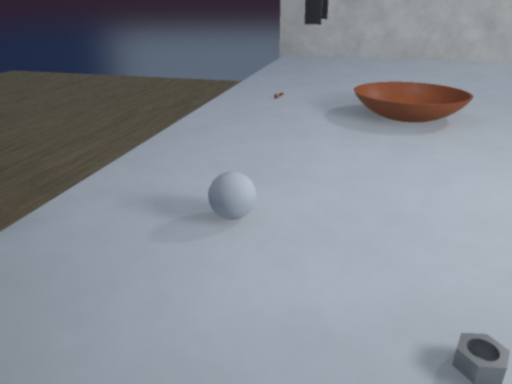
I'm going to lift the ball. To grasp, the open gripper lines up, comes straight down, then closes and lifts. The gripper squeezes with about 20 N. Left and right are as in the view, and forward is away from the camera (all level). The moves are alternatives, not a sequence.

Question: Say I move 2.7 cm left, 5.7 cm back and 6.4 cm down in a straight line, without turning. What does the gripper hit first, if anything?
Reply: Nothing

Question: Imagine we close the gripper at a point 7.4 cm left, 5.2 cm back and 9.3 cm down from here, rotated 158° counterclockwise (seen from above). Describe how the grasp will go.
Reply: The fingers miss it, and close on air.

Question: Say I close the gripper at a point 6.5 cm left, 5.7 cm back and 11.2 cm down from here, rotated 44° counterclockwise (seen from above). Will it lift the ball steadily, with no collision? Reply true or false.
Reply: true

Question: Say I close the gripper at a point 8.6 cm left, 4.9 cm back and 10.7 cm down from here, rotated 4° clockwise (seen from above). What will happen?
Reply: The fingers miss it, and close on air.

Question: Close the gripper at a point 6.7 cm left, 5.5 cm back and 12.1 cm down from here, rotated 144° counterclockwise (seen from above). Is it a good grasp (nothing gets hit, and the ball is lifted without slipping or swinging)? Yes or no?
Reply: Yes

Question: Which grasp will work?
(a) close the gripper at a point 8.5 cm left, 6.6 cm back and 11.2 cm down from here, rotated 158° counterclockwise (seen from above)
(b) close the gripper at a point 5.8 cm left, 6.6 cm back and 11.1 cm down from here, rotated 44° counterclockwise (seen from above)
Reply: (b)

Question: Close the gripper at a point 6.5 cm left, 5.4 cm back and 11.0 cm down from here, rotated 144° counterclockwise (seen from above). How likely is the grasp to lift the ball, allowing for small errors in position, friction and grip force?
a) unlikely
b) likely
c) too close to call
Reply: c

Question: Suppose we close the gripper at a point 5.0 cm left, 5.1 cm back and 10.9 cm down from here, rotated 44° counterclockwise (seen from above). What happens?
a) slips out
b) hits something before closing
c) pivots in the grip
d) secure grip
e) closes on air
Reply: a

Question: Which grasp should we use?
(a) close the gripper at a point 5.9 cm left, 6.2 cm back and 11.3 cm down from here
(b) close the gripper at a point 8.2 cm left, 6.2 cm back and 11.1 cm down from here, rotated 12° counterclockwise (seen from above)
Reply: (a)

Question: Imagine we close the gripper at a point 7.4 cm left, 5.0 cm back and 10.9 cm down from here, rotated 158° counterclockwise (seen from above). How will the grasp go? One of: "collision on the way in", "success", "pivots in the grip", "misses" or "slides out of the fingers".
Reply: slides out of the fingers

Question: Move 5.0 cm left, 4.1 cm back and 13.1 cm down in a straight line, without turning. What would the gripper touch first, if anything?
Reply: The ball

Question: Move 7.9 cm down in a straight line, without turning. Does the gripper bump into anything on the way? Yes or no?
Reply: No

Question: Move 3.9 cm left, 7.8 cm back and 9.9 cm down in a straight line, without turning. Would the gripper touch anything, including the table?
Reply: No
